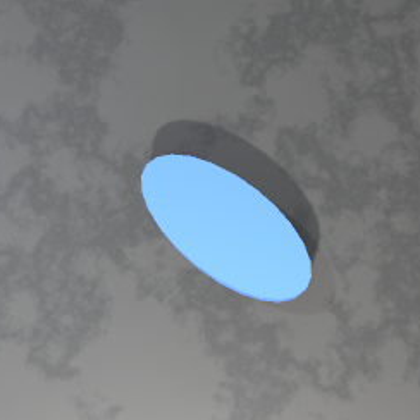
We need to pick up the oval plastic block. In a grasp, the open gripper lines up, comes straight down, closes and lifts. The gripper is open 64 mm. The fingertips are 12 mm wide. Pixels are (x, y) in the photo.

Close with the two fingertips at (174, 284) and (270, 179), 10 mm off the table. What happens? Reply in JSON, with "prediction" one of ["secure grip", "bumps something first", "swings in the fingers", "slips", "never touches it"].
{"prediction": "secure grip"}
